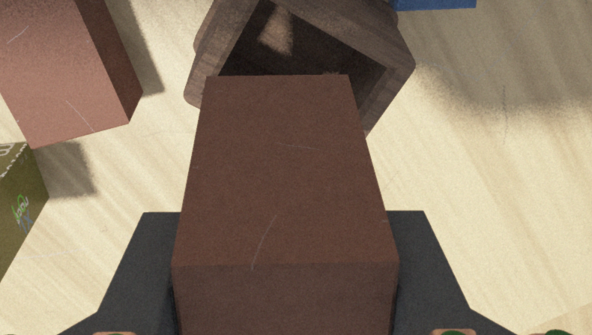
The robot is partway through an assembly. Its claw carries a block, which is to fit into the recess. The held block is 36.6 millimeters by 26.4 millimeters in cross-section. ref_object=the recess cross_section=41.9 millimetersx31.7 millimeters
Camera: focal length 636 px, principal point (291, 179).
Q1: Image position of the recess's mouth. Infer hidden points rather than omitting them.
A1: (298, 81)

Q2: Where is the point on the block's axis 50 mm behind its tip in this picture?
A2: (282, 232)

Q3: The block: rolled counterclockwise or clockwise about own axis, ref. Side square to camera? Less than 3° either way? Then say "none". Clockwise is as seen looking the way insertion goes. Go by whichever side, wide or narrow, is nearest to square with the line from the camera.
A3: none

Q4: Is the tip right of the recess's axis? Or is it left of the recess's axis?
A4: left

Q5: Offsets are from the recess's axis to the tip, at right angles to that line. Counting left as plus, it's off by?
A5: 6.2 mm

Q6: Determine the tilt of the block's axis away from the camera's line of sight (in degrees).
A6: 27.3°

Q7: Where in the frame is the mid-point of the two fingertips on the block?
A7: (283, 237)

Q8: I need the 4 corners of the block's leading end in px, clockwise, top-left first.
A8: (209, 77), (344, 75), (340, 158), (215, 160)

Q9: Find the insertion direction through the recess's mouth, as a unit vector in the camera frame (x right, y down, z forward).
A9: [-0.02, -0.51, 0.86]

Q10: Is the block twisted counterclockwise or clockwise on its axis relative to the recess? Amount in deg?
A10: counterclockwise, 30.2°

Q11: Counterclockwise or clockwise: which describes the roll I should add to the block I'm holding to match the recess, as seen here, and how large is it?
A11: Clockwise, 30.2°.

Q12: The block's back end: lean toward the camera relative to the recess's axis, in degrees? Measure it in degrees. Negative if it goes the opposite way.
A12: -1.9

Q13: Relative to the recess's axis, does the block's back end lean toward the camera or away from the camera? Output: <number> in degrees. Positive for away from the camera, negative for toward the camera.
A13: 1.9

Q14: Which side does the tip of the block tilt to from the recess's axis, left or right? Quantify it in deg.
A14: left, 1.0°

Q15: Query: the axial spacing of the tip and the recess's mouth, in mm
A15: 18.0 mm

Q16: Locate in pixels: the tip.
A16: (277, 119)
